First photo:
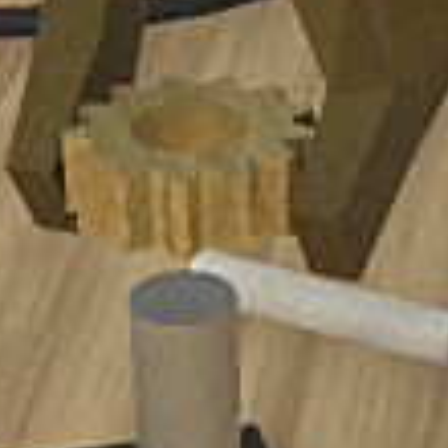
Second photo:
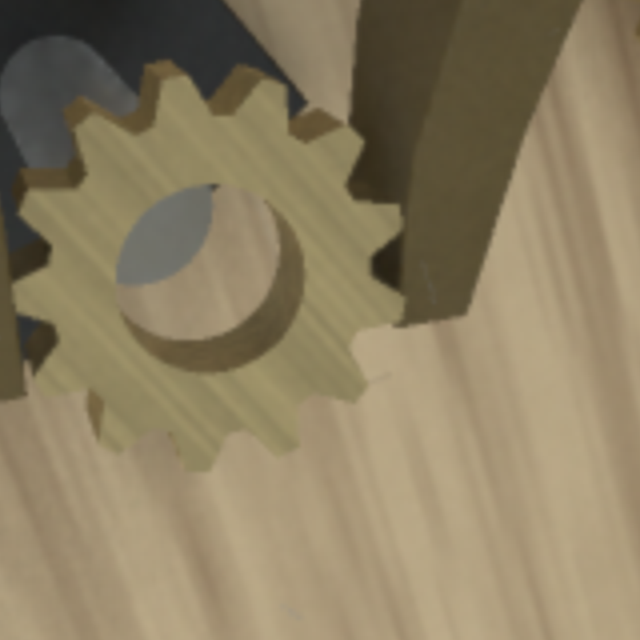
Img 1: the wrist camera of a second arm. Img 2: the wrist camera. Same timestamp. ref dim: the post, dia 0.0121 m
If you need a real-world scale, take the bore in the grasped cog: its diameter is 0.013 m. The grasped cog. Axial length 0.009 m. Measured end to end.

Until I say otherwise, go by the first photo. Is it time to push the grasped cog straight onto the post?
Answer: No. Swing the grasped cog's tail end 3° towards the camera, pivoting on its leading end. Move the grasped cog 1.5 mm left and 1.1 mm away from the camera. Then push it straight on.
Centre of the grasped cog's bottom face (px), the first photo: [193, 201]
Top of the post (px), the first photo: [183, 297]
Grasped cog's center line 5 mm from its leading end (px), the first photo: [191, 159]
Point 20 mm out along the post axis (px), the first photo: [177, 139]
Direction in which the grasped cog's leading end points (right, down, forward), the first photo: [0.07, 0.87, 0.48]
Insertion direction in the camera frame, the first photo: [0.07, 0.84, 0.53]
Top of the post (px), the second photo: [137, 210]
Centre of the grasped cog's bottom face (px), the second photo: [190, 252]
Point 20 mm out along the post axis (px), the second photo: [183, 276]
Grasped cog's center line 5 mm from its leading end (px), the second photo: [201, 267]
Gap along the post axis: 12.9 mm
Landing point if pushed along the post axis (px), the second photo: [160, 212]
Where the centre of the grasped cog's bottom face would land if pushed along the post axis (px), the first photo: [196, 302]
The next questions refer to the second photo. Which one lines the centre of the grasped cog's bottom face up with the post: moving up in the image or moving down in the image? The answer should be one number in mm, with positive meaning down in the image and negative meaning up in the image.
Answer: -0.2
